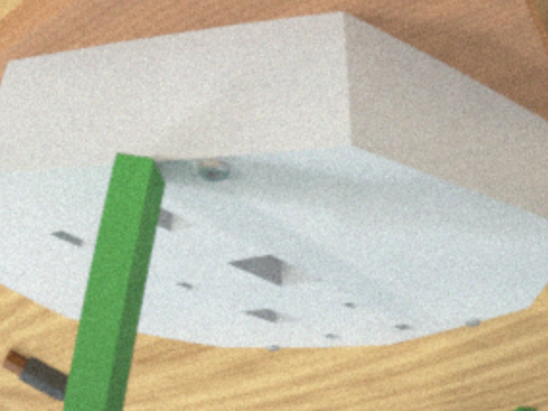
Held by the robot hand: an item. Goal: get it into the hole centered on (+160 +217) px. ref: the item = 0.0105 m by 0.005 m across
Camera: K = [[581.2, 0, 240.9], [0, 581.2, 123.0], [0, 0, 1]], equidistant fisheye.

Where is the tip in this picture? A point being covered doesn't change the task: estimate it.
(142, 167)
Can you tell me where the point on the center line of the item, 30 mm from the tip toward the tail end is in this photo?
(98, 388)
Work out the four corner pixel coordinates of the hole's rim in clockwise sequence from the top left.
(121, 208), (148, 200), (198, 225), (170, 232)
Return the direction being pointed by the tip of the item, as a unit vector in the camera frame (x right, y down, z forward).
[0.15, -0.91, 0.39]
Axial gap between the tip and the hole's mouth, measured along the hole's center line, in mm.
1.1 mm
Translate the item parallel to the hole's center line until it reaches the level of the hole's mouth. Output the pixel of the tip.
(143, 160)
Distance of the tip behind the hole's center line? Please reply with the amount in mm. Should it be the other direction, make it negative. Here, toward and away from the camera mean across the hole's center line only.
-19.9
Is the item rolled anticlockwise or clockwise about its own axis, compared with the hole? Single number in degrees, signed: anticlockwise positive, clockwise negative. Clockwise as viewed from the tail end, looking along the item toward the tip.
-37
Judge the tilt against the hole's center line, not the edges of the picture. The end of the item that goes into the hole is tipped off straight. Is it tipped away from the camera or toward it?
toward
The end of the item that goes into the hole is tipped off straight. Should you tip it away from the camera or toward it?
away
